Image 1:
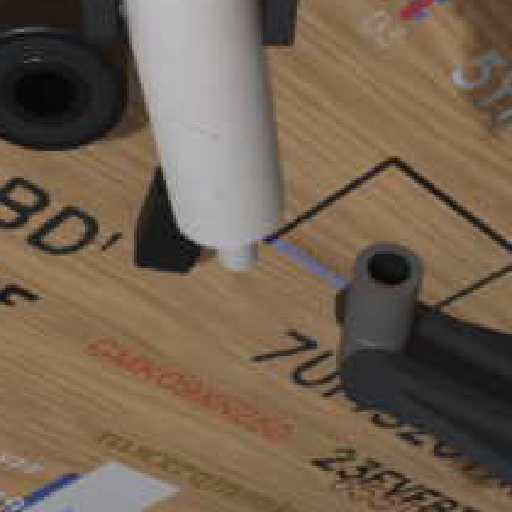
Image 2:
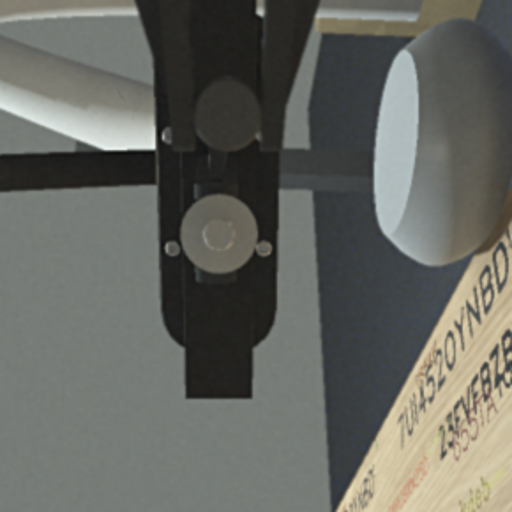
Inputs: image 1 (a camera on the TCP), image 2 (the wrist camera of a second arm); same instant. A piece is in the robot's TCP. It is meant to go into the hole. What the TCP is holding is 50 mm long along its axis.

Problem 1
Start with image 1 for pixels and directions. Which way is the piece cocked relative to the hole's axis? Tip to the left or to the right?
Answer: right
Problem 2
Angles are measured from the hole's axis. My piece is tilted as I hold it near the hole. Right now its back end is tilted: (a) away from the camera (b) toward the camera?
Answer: b
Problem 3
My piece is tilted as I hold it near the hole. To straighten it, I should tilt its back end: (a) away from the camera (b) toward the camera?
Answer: a
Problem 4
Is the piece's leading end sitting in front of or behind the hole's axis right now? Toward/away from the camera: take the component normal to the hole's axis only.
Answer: in front
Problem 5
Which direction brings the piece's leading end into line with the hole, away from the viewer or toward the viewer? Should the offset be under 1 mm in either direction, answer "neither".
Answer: away
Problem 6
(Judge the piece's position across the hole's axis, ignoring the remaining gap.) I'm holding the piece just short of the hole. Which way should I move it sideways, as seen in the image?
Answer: Right.
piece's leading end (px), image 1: (239, 256)
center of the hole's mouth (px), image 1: (389, 268)
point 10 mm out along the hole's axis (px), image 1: (400, 221)
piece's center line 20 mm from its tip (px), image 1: (220, 153)
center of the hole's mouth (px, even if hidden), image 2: (227, 108)
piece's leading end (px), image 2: (219, 234)
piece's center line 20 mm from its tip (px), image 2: (219, 233)
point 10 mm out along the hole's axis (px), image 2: (227, 106)
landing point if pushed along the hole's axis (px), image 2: (218, 238)
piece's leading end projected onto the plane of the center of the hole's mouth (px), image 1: (238, 275)
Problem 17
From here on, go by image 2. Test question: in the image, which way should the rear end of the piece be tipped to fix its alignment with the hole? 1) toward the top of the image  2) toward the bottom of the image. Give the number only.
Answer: 1
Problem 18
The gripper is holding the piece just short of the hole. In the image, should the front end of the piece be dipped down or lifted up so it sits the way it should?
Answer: down
